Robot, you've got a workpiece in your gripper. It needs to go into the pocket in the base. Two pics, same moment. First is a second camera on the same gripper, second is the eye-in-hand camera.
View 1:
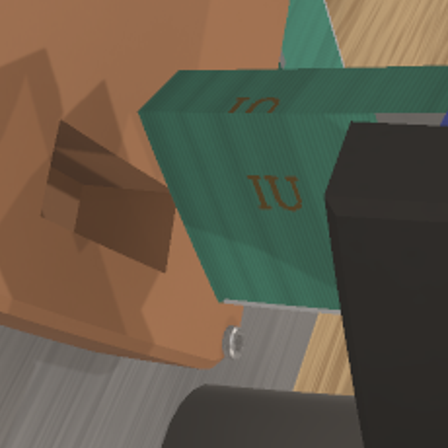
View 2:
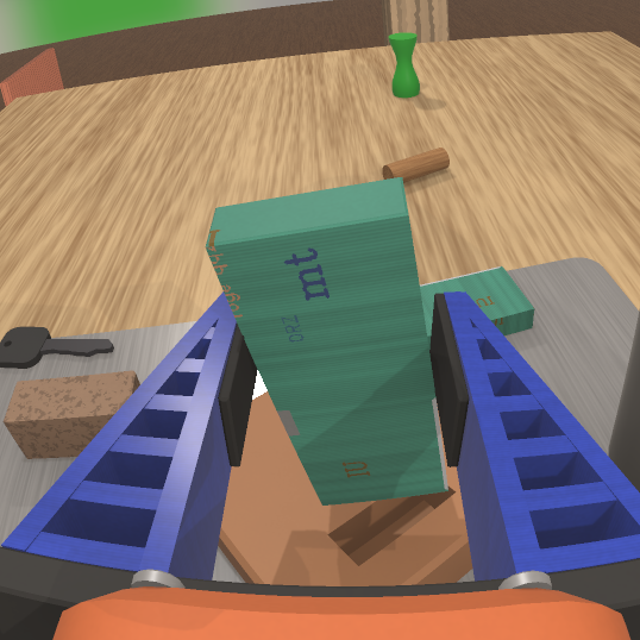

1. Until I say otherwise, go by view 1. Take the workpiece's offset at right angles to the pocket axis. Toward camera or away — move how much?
0.8 mm toward the camera.
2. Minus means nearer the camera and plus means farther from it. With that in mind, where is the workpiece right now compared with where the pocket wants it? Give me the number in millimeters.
+0.8 mm
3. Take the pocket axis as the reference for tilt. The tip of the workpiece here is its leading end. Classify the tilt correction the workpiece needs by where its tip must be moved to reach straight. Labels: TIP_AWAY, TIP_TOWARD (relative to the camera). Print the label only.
TIP_TOWARD
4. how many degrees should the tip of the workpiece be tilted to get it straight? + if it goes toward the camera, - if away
+8°
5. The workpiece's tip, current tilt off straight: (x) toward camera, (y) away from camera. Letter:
y
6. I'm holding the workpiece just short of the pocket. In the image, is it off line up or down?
up
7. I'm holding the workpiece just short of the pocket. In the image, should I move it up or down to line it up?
down
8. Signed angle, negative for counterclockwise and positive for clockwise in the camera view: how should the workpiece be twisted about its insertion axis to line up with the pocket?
-38°
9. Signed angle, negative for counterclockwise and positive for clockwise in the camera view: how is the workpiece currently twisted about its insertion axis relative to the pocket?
38°
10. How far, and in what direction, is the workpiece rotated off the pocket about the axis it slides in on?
38 degrees clockwise
